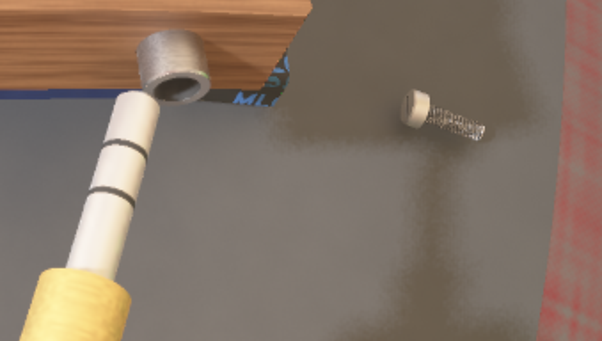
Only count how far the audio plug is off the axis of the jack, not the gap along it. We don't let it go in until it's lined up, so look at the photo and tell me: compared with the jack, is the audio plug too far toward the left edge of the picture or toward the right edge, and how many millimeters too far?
Toward the left edge, 5.5 mm
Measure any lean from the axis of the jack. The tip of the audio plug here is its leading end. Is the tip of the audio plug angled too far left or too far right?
Too far right
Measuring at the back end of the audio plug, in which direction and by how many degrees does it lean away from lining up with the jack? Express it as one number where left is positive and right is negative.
+19°
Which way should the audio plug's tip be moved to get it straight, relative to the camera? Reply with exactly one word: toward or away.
toward
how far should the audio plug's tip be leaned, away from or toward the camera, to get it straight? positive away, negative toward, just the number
-9°
